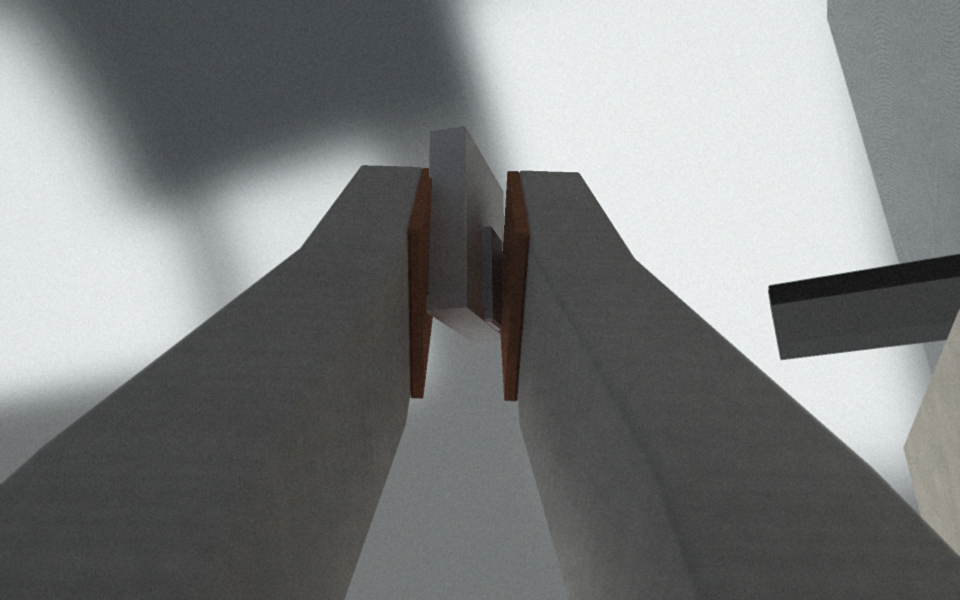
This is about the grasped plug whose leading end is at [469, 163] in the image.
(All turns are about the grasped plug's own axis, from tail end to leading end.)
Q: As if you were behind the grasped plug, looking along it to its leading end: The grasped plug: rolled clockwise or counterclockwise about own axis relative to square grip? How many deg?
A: Counterclockwise, 16°
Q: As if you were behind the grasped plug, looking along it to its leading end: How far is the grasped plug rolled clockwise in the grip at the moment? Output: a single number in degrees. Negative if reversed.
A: -16
